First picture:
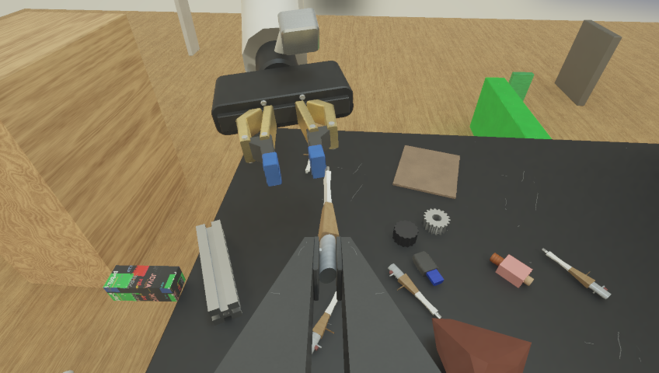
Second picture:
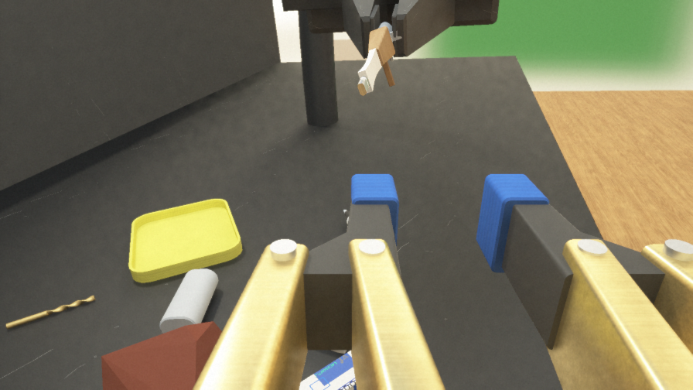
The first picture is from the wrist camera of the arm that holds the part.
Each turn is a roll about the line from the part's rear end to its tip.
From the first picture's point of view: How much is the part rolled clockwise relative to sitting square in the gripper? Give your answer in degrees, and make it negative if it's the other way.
16.4

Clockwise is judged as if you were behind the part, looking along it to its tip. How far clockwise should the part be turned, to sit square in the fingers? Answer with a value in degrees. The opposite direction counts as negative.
-16.4

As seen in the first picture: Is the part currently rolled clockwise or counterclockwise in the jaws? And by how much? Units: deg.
16.4 degrees clockwise

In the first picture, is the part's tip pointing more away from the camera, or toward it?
away
